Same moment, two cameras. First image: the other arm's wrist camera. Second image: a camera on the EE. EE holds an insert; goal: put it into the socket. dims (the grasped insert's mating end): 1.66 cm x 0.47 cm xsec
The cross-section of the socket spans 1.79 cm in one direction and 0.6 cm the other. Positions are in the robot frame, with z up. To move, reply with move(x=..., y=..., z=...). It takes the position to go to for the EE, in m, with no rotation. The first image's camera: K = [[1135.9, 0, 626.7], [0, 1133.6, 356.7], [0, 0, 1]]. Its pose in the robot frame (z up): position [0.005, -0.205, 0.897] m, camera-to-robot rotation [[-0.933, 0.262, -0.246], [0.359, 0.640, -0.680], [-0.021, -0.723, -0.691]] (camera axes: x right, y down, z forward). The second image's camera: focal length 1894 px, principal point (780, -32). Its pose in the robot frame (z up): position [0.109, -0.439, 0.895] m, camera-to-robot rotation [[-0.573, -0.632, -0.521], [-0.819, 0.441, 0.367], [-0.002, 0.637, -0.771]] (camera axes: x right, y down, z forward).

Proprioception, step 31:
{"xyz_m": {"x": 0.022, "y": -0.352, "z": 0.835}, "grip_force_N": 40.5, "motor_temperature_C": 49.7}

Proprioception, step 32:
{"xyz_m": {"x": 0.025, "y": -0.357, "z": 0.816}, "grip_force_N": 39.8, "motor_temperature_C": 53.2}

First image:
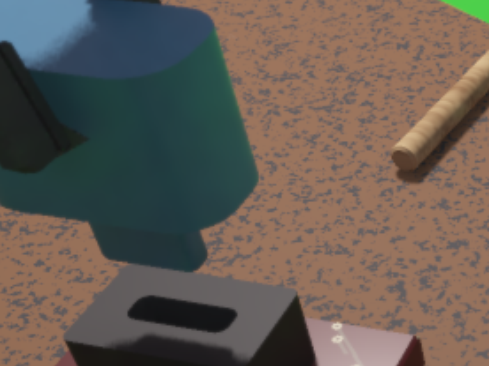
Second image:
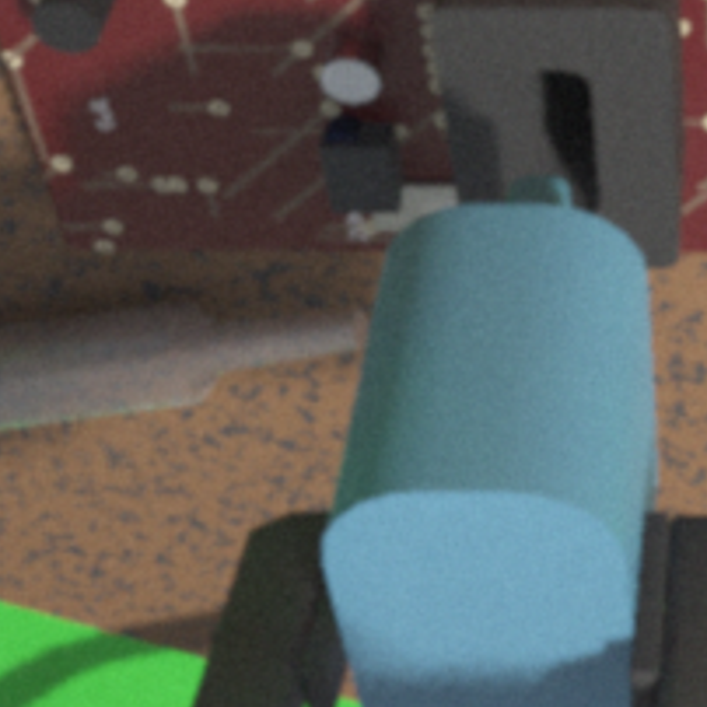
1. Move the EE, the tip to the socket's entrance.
move(x=0.024, y=-0.357, z=0.804)

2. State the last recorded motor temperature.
53.2 C

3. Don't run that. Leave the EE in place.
move(x=0.025, y=-0.357, z=0.816)

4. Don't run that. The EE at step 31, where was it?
{"x": 0.022, "y": -0.352, "z": 0.835}
